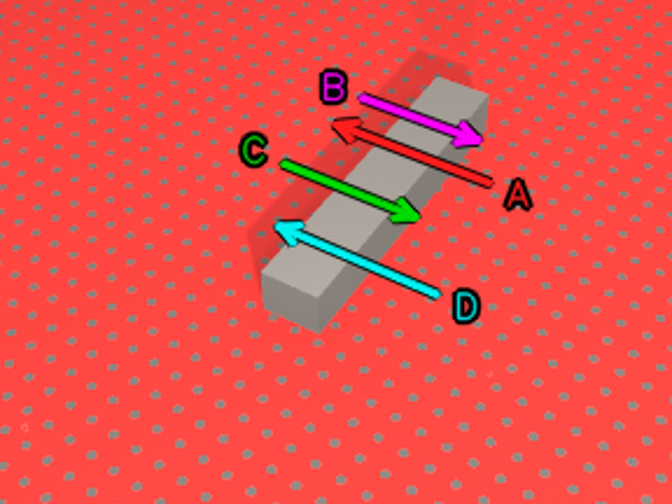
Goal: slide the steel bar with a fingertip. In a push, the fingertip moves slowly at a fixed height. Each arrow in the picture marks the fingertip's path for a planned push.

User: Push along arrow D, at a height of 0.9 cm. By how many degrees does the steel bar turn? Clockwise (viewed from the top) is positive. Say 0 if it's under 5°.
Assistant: 38
